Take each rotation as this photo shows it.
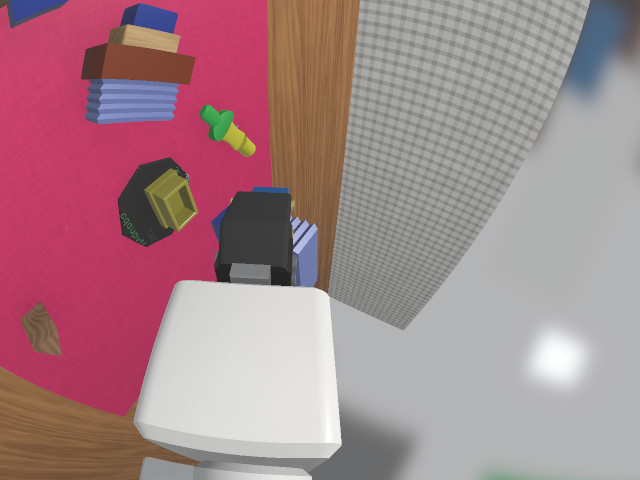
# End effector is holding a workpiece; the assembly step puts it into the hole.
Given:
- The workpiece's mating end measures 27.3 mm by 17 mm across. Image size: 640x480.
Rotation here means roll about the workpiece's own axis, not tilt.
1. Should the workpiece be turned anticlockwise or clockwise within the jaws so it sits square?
Clockwise
